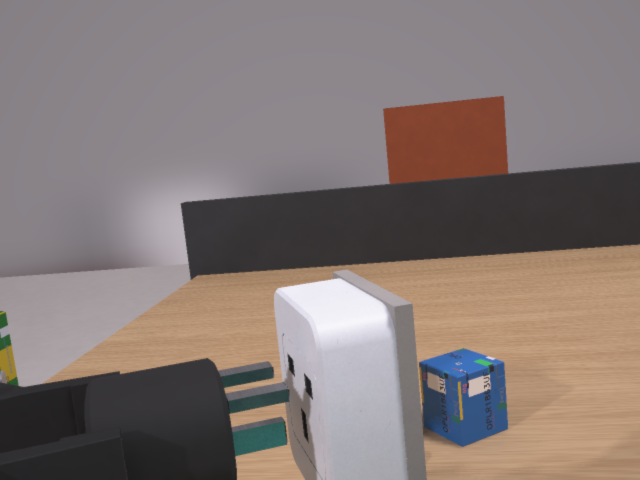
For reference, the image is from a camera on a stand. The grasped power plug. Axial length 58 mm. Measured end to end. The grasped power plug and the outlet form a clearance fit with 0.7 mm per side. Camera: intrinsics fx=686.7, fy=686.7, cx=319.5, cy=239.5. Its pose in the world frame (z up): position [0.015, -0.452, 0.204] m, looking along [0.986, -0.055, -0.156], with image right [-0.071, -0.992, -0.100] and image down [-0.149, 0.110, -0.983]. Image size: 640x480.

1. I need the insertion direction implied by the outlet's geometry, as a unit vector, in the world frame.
[0.21, -0.98, 0.00]
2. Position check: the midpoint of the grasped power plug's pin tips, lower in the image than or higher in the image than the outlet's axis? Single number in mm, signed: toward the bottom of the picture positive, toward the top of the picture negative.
0
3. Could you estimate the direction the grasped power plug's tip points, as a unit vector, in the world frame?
[0.21, -0.98, 0.00]
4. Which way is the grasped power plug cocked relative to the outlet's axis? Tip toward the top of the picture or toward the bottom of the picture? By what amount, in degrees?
0°
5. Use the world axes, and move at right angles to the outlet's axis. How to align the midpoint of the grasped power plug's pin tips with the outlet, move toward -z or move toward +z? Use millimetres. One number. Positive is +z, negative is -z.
0
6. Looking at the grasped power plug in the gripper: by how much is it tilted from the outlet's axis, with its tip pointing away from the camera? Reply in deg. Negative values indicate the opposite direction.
0
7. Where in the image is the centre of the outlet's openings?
(302, 403)
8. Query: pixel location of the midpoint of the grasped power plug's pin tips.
(282, 408)
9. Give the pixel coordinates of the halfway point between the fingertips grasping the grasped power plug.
(125, 434)
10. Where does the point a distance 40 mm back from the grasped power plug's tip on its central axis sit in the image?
(155, 434)
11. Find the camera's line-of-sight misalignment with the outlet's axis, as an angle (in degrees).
79°
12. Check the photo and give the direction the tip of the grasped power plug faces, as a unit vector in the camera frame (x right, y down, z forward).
[0.96, -0.14, 0.26]
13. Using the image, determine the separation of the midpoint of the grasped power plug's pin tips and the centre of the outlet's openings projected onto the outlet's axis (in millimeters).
7 mm
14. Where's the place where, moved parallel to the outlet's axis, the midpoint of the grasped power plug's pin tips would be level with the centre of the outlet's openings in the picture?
(302, 404)
